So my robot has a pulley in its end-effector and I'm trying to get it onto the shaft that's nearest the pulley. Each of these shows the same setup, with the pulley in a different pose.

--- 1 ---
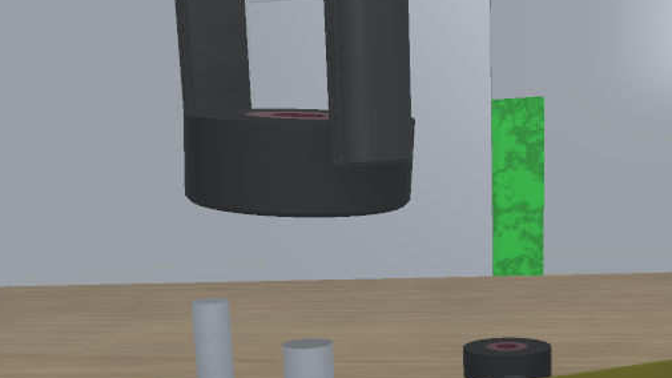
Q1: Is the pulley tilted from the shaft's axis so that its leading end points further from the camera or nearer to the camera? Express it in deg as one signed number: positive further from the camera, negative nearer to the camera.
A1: 6

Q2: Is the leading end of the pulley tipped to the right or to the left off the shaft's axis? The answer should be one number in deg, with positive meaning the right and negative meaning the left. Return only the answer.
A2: -4
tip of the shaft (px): (307, 343)

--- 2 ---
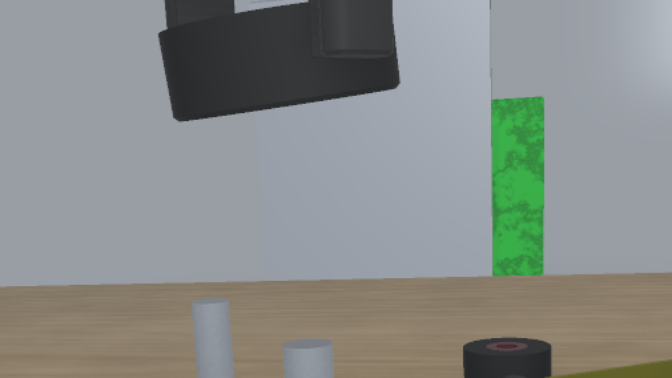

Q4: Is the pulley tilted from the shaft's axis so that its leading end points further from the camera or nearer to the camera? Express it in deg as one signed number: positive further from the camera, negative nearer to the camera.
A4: 4

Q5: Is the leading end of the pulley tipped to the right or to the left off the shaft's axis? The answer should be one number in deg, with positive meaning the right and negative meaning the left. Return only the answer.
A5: 5
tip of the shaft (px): (307, 343)

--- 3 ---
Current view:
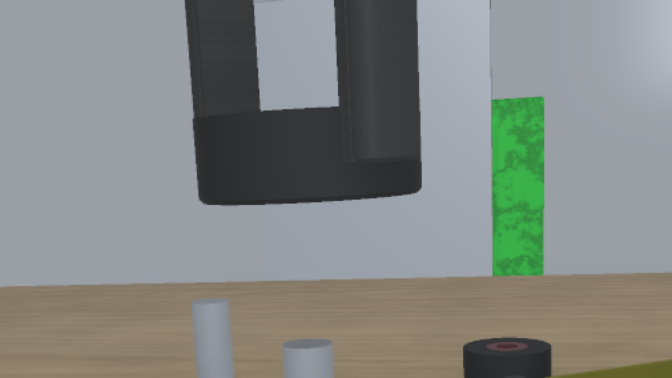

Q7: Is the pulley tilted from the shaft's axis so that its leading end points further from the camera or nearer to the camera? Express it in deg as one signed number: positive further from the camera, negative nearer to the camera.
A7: 0

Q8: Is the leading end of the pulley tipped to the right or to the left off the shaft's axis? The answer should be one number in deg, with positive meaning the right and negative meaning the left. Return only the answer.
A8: 0
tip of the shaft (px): (307, 343)

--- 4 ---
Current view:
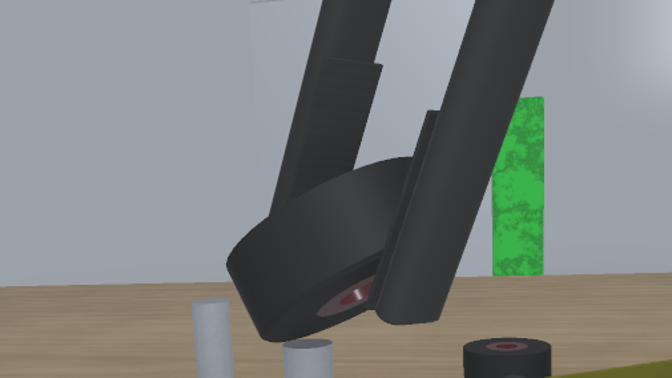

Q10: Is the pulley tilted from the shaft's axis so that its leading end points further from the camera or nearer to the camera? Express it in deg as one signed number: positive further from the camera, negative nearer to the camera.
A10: -21

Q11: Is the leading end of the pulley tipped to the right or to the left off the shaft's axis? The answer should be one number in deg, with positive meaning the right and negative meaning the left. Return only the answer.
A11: 24
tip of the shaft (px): (307, 343)
